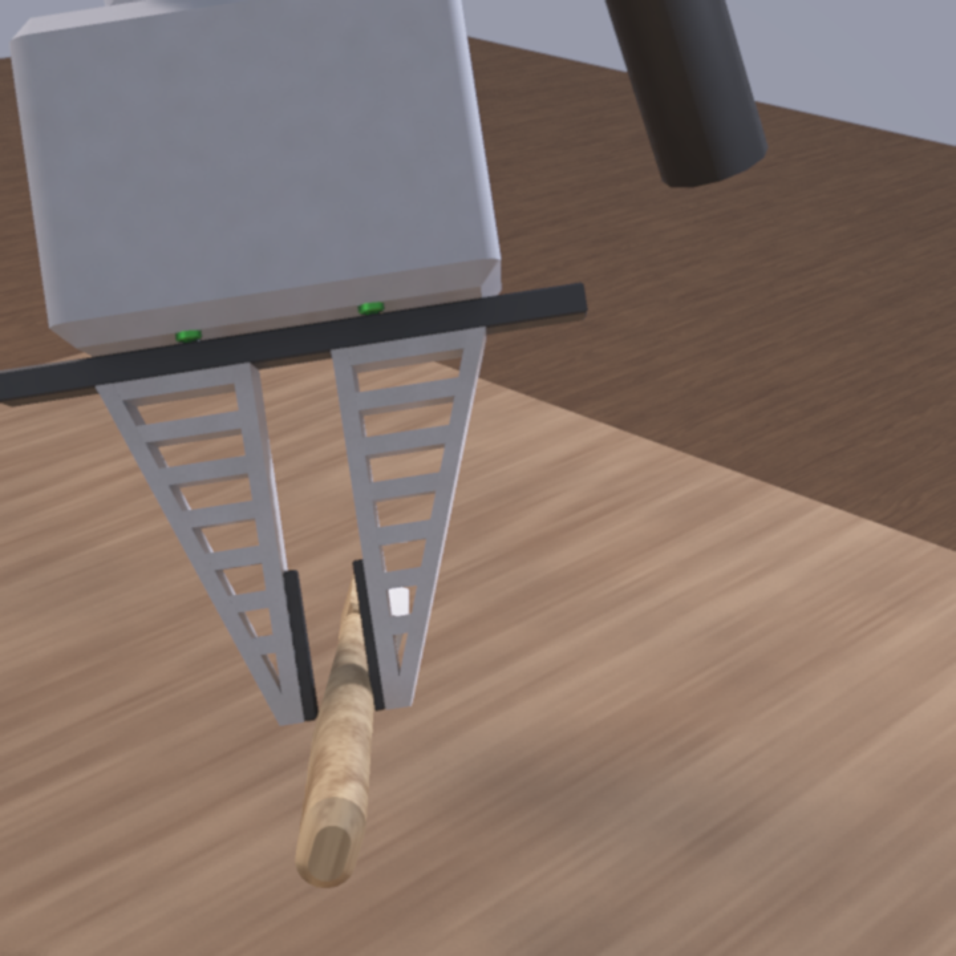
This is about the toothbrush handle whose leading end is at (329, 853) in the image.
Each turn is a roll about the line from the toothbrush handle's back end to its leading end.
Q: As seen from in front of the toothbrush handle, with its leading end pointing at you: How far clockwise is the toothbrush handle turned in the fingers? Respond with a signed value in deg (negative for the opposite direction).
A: +24
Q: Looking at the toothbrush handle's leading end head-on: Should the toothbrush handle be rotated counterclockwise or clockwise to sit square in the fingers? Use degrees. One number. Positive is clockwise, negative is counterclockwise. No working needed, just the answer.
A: -24
